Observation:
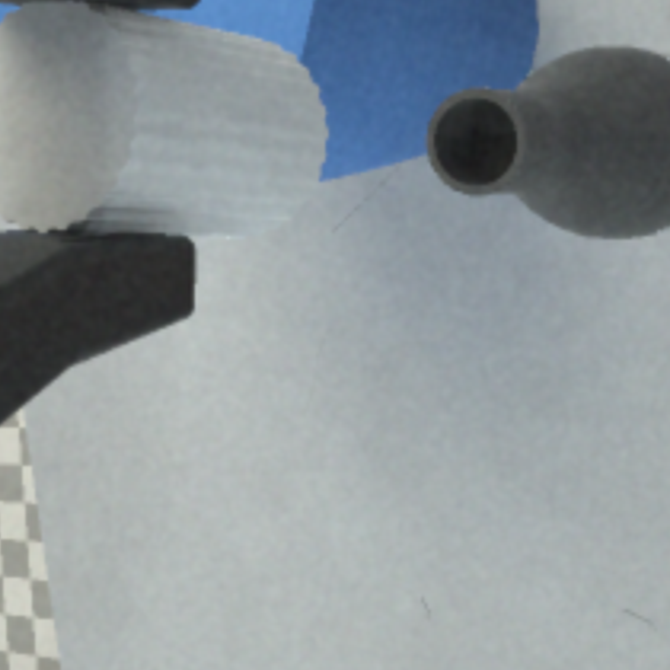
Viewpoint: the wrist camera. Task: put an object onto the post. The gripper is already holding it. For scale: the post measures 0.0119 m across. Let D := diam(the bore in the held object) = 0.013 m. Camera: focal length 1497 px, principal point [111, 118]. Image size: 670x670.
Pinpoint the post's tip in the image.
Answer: [475, 141]

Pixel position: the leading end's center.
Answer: [240, 137]

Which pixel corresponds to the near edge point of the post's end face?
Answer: [527, 142]

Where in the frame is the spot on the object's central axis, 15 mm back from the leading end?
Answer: [139, 125]

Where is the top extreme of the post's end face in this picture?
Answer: [475, 87]

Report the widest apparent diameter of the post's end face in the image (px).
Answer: 108

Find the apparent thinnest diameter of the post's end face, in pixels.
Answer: 101

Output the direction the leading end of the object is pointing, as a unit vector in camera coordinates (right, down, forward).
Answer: [0.63, 0.08, 0.77]

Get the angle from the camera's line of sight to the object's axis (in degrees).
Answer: 34

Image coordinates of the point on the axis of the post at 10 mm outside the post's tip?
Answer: [434, 141]

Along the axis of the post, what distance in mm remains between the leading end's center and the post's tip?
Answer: 38.5 mm

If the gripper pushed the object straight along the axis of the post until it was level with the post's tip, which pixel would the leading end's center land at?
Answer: [428, 139]

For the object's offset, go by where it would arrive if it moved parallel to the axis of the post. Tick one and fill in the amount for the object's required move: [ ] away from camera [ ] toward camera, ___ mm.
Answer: Toward camera, 5.5 mm

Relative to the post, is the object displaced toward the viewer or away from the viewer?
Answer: Away from the viewer

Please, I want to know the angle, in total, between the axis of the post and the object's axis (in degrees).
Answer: 4
